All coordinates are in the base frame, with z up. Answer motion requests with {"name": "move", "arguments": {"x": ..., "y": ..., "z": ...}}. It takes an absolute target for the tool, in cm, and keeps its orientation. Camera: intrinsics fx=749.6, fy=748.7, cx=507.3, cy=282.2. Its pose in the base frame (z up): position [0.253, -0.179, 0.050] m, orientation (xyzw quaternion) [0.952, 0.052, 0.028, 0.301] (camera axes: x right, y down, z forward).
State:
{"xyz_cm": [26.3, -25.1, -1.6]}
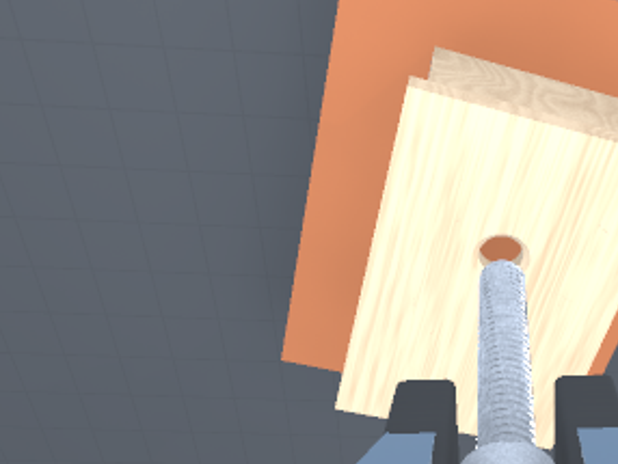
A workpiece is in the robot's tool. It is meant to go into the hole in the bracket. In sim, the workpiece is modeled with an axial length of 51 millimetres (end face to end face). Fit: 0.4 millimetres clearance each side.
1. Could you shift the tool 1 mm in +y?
{"name": "move", "arguments": {"x": 26.3, "y": -25.0, "z": -1.6}}

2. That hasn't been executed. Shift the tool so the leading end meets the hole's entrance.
{"name": "move", "arguments": {"x": 26.4, "y": -25.9, "z": -3.4}}
